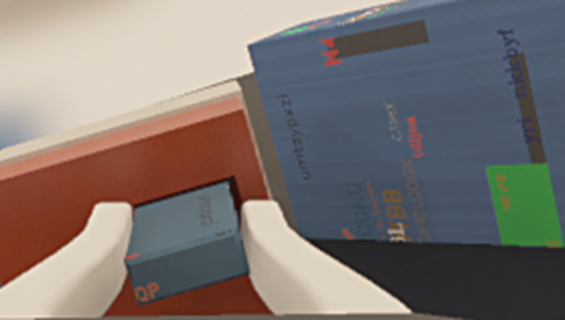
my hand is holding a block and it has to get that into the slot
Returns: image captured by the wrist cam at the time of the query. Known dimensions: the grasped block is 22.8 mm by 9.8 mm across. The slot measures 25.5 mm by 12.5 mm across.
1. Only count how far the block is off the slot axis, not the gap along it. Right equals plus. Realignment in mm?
1.0 mm

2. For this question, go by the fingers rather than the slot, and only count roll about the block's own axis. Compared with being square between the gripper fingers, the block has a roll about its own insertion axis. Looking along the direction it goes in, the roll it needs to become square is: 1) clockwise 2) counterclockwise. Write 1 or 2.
1

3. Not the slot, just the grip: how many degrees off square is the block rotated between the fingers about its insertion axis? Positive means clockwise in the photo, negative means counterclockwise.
-16°
